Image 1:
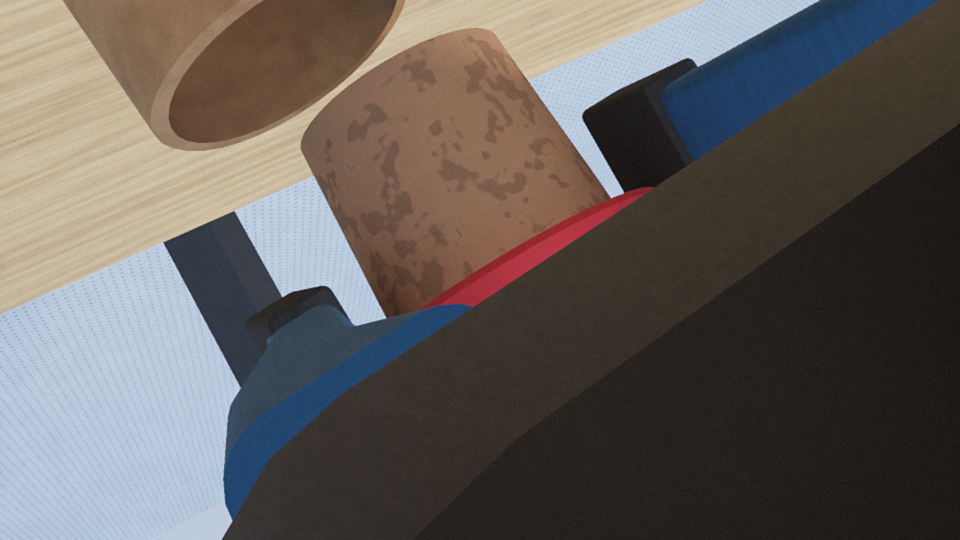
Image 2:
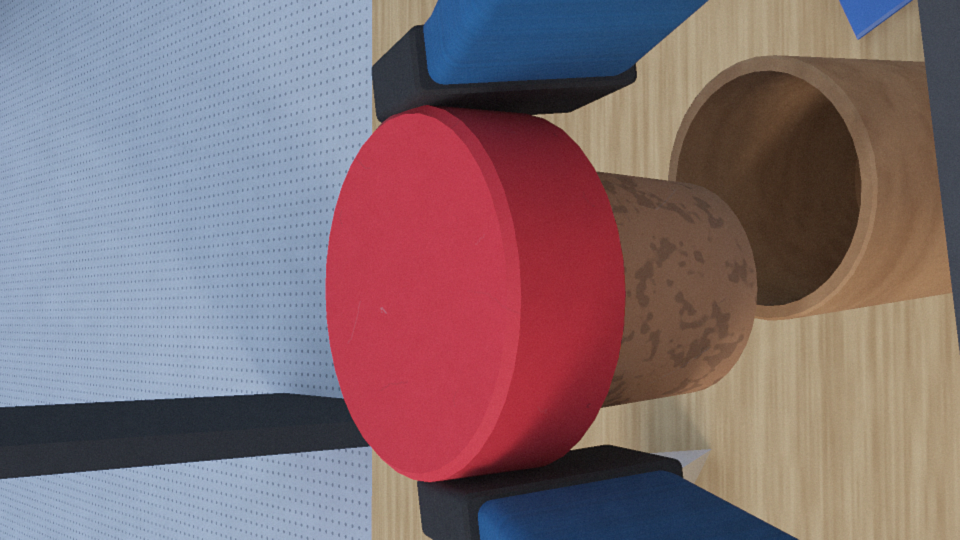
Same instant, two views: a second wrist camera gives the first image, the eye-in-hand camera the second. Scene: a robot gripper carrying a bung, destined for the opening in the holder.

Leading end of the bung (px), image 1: (400, 97)
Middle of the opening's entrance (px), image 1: (287, 58)
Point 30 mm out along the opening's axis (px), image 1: (436, 266)
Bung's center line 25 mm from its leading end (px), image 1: (502, 266)
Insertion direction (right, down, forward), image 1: [-0.58, -0.80, 0.16]
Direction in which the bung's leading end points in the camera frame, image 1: [-0.51, -0.85, 0.15]
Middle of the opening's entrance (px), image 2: (761, 189)
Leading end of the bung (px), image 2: (678, 287)
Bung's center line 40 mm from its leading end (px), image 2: (422, 292)
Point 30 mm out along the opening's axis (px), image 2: (589, 199)
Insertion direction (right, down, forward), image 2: [0.81, -0.08, 0.59]
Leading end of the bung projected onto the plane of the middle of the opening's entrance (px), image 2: (716, 283)
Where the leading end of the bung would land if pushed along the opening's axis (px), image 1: (366, 51)
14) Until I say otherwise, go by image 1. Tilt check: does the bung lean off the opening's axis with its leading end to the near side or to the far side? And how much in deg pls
Near side, 1 degree
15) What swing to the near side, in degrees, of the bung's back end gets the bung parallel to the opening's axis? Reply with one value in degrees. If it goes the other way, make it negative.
+1
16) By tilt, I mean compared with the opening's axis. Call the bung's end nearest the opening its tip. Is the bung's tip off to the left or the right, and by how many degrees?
The right, 5°
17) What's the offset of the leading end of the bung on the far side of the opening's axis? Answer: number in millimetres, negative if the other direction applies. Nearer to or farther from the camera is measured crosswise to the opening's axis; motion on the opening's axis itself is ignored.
+13
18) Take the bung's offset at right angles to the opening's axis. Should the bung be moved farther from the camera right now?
No
